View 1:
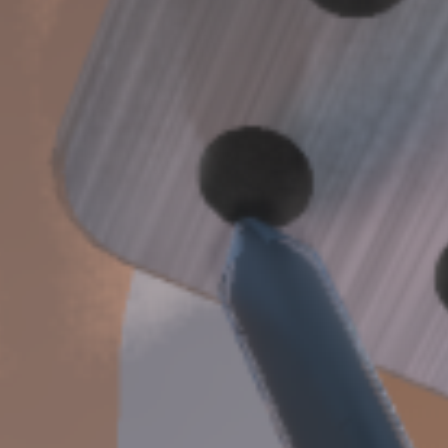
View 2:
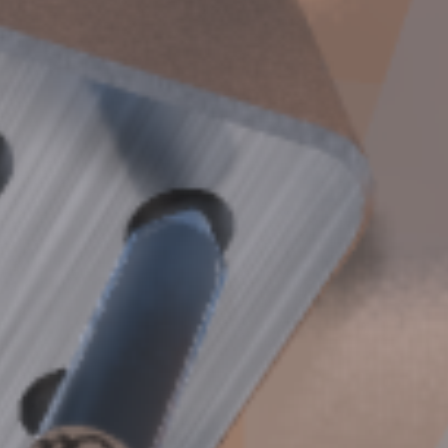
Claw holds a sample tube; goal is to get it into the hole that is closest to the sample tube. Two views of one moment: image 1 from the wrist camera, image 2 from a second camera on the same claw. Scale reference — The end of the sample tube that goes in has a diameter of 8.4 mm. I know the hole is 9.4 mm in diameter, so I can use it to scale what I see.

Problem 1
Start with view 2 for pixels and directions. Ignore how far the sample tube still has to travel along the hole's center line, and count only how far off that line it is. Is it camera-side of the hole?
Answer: Yes.

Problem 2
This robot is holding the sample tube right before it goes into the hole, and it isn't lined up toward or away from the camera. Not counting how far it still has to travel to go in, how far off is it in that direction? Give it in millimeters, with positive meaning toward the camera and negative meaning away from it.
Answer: +2.9 mm

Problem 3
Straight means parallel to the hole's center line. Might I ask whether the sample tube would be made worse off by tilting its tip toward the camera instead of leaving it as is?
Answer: No

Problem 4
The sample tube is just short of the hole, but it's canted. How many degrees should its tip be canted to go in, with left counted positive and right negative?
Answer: +20°

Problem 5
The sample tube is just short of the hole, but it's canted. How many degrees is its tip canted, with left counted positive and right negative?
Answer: -20°

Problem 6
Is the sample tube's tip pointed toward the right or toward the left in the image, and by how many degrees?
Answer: Toward the right, 20°

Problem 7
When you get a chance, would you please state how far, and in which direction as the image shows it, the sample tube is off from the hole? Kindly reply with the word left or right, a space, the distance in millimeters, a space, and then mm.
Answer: right 1.4 mm

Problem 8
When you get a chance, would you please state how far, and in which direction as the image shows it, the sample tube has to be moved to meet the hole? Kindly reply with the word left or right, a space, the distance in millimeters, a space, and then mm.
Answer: left 1.4 mm
